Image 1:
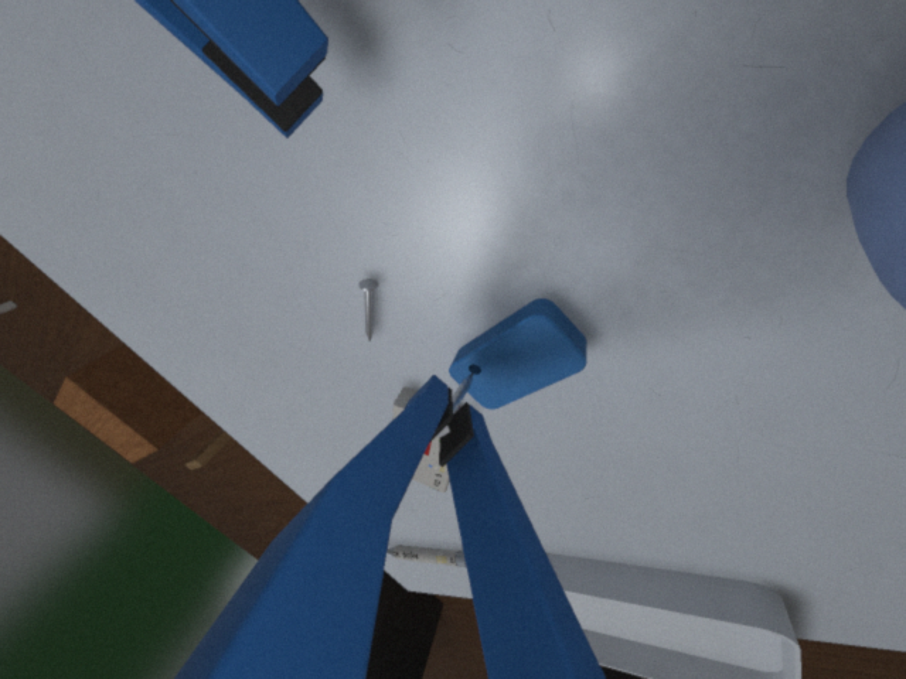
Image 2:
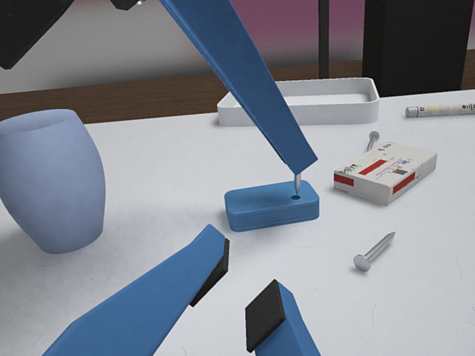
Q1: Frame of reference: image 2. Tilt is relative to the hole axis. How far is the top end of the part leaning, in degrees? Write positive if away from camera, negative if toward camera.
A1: -7°
